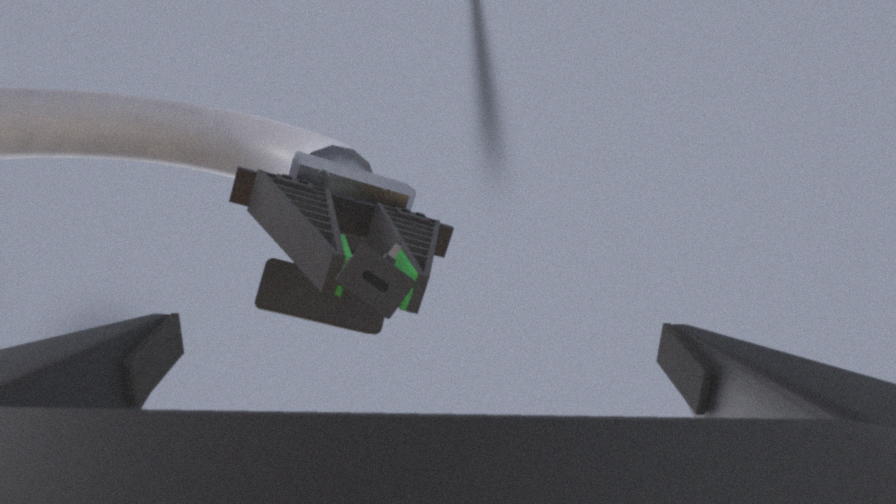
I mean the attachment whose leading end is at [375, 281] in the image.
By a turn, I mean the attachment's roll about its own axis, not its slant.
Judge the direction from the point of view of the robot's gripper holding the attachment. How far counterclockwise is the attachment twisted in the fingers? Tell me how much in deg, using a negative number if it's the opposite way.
22.1
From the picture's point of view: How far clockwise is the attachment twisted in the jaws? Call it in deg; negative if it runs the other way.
22.1
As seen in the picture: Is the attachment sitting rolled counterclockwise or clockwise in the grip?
Clockwise
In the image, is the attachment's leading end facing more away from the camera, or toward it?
Toward
